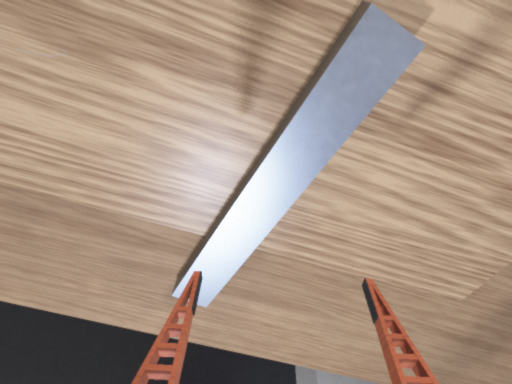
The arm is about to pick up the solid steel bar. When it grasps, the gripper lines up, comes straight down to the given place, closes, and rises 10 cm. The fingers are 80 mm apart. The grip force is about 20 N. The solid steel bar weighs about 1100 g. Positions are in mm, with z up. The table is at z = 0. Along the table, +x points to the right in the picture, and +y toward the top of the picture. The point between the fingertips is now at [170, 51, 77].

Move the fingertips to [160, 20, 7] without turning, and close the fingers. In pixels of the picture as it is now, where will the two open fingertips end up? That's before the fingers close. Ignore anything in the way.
[209, 225] and [315, 229]

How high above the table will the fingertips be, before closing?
7 mm

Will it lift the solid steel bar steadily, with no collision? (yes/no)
no
